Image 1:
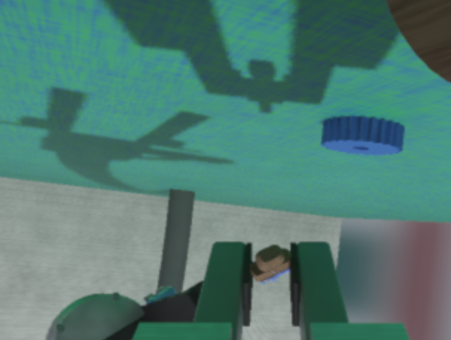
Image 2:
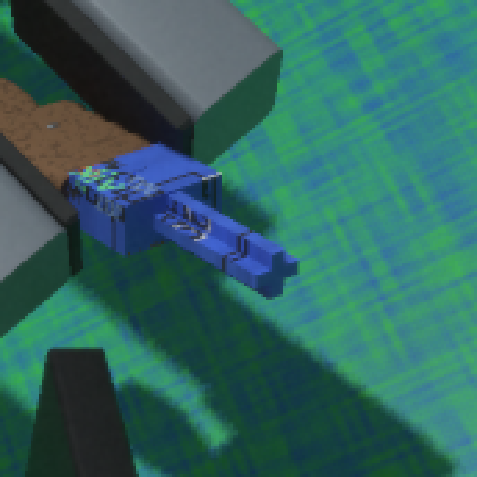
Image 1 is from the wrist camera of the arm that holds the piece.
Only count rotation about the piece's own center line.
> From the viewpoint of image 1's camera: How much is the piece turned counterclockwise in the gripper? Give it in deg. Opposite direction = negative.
25.5
